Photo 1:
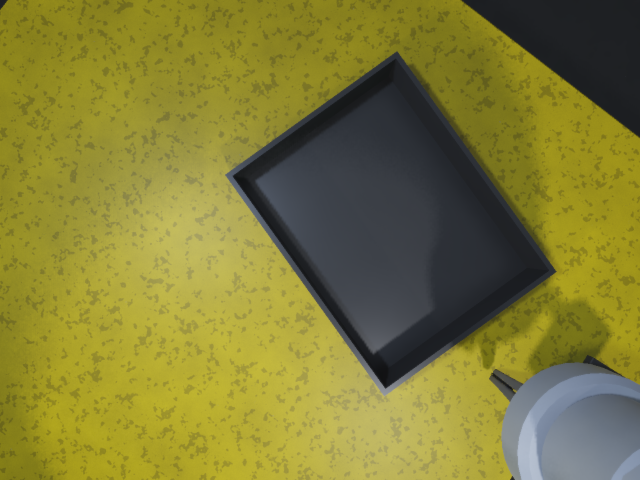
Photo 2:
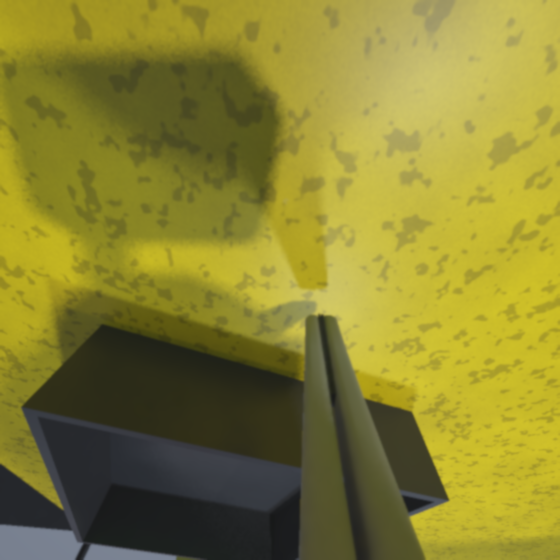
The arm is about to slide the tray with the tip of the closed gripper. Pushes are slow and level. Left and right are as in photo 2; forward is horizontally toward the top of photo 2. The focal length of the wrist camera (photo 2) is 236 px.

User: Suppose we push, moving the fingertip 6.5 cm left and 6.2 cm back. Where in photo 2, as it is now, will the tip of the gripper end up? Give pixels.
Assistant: (177, 409)

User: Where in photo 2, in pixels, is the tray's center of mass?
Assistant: (220, 473)

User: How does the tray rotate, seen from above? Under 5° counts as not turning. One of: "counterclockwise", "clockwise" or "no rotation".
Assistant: counterclockwise
